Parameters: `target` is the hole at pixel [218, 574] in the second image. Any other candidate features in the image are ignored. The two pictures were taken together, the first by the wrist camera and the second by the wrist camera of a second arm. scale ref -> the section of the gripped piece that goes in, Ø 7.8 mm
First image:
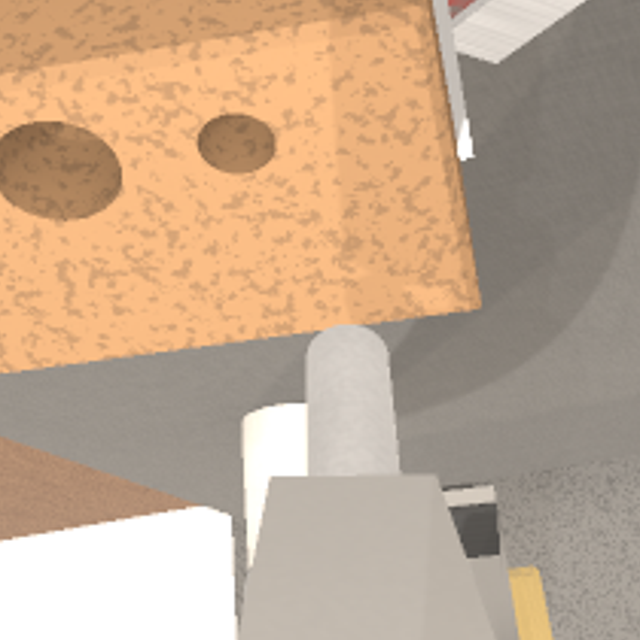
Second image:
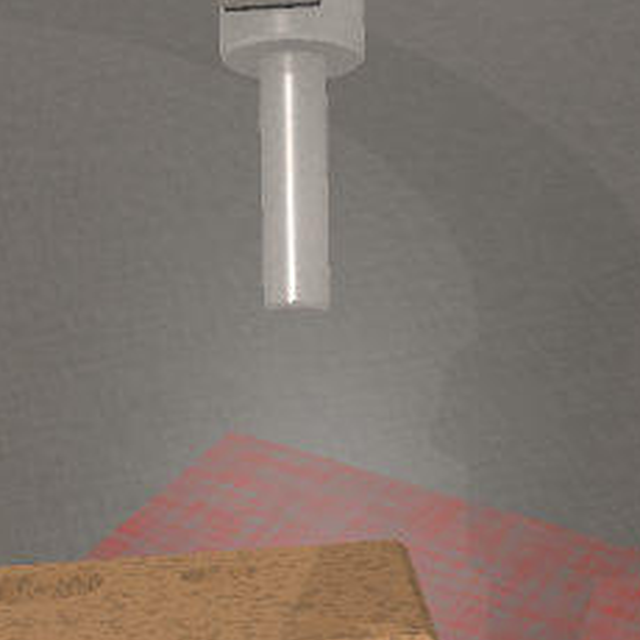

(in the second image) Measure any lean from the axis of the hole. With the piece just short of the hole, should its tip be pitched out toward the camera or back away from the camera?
Back away from the camera
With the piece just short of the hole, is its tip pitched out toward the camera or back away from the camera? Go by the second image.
Out toward the camera
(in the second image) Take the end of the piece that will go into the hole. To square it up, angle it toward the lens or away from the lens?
Away from the lens
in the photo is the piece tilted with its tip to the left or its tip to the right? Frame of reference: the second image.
left
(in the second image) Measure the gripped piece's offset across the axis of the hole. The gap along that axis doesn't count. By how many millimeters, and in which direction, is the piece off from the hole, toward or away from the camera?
2.4 mm toward the camera
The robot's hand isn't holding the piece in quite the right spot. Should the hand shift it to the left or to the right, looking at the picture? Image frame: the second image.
It should shift it to the left.
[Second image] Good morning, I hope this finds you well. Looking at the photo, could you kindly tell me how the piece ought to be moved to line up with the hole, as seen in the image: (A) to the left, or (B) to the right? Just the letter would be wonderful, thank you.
A
